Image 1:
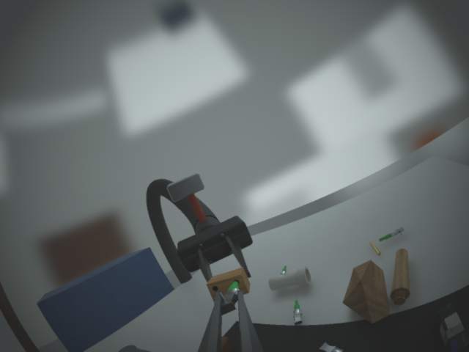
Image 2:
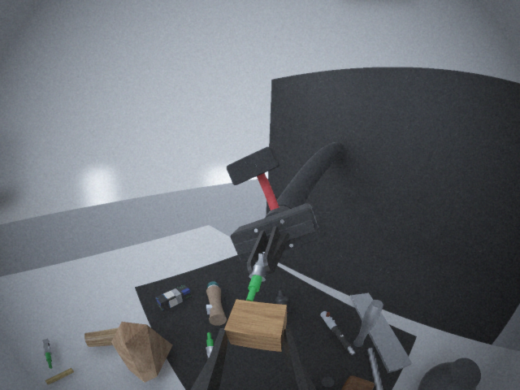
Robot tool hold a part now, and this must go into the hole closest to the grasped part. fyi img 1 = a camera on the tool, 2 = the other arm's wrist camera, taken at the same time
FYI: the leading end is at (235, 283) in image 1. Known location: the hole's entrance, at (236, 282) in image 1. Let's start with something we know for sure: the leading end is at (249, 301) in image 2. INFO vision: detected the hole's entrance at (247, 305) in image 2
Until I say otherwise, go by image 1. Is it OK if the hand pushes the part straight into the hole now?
Not yet. Turn the part 10° clockwise, as seen from its back end. Then push it straight in.
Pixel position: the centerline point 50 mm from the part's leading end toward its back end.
(227, 307)
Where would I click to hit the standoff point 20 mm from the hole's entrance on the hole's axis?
(233, 289)
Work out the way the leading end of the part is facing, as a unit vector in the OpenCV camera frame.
[0.12, 0.21, 0.97]
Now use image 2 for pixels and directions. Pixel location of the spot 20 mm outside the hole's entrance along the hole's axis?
(254, 286)
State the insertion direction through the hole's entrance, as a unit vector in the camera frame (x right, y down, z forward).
[-0.21, 0.41, -0.89]
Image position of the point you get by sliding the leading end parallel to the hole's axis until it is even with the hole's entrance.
(247, 305)
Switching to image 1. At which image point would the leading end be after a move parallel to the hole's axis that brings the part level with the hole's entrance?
(236, 282)
